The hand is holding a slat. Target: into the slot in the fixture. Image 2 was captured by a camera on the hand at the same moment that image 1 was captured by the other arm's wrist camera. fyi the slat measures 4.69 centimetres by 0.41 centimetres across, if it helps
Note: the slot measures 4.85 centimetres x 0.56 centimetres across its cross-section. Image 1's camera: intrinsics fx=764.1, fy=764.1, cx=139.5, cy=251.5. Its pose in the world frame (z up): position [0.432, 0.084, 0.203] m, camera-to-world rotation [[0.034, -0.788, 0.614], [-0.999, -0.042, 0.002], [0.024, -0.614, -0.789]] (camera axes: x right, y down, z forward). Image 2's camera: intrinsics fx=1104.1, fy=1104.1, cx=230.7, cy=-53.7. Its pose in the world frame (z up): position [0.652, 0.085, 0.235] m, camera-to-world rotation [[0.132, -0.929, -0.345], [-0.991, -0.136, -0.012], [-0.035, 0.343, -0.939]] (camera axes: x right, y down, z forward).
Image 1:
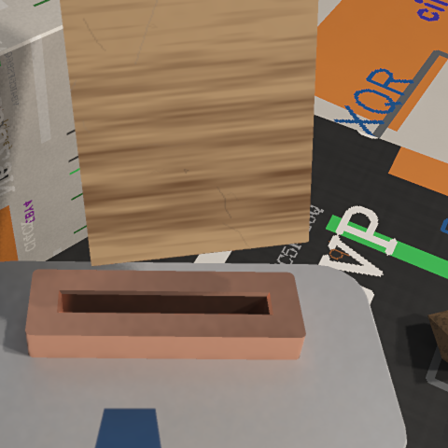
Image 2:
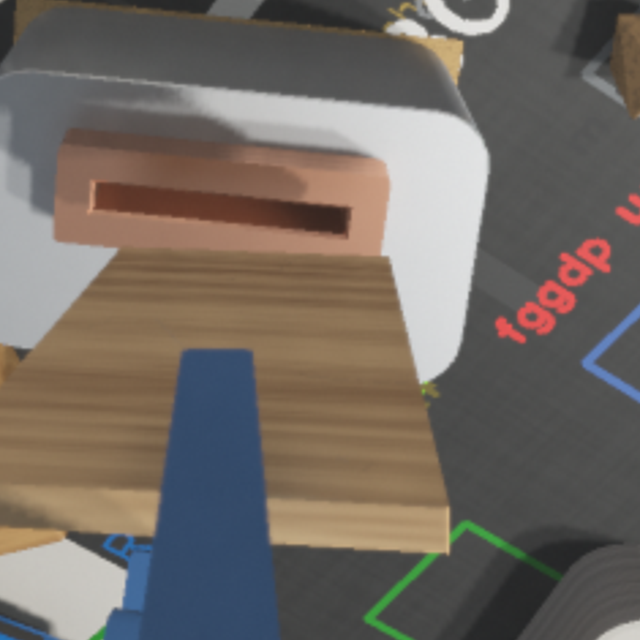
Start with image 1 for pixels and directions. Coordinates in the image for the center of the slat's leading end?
(199, 250)
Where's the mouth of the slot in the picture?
(165, 302)
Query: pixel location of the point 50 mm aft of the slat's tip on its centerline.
(190, 13)
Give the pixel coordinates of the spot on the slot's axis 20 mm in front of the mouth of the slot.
(169, 240)
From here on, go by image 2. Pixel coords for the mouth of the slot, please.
(220, 210)
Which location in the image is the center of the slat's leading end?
(253, 263)
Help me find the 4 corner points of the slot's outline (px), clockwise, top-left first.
(94, 183), (348, 209), (345, 236), (92, 210)
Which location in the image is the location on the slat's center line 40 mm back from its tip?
(234, 329)
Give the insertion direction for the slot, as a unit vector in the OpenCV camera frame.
[0.02, -0.22, 0.97]
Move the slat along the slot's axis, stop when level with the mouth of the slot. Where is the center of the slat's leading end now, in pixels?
(254, 216)
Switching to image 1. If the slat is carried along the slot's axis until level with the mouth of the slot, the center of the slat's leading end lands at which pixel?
(193, 304)
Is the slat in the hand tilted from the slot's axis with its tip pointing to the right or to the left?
right
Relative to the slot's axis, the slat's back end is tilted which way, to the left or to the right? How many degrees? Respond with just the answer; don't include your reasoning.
left, 7 deg
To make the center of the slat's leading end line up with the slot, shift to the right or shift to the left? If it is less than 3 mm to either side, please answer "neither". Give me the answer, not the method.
left
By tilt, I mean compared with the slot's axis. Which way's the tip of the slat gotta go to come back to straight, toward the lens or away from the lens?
Away
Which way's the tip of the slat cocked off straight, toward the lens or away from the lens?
Toward
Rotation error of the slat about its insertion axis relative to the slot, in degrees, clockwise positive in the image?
-6
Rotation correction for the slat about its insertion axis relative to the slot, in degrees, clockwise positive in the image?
+6
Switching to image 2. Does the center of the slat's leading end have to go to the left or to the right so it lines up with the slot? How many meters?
left, 0.007 m
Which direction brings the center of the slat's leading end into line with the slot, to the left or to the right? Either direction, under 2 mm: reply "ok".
left
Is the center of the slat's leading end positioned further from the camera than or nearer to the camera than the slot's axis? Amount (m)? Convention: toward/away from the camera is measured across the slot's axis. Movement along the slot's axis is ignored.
further, 0.001 m
